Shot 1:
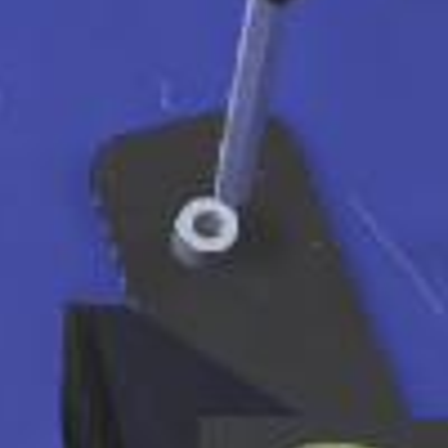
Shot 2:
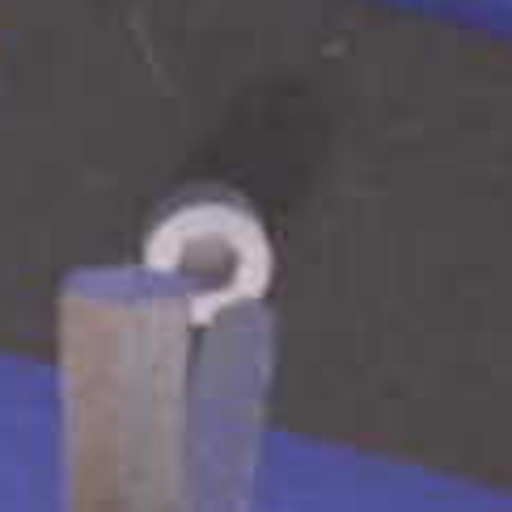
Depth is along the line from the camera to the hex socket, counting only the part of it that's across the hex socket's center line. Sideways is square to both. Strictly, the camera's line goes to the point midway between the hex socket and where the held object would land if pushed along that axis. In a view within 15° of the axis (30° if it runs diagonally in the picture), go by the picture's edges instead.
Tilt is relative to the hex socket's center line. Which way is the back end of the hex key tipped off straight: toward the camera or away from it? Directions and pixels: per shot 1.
The back end is tipped away from the camera.

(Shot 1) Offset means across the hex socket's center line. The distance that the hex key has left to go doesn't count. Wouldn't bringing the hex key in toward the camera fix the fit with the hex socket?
No

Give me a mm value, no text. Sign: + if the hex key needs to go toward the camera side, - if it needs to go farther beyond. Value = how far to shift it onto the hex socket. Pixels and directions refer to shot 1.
-1.4

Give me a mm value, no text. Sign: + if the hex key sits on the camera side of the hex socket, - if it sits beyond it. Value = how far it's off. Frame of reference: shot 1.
1.4

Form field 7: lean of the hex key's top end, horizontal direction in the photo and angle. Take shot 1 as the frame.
Left, 7°

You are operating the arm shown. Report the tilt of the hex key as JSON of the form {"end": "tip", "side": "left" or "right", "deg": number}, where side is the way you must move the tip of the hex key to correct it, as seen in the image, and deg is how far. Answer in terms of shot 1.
{"end": "tip", "side": "left", "deg": 7}

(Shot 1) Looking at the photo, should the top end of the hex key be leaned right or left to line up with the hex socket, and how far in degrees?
Right, 7°

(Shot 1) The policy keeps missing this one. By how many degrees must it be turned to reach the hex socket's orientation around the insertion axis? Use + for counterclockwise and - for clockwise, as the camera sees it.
-17°

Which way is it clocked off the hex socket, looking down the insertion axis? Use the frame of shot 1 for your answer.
Counterclockwise

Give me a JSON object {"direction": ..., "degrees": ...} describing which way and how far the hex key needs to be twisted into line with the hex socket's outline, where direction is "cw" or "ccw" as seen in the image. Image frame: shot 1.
{"direction": "cw", "degrees": 17}

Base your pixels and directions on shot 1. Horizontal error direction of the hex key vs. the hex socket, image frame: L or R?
R

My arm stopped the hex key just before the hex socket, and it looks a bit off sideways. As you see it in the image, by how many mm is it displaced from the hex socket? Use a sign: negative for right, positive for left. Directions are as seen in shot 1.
-1.5 mm
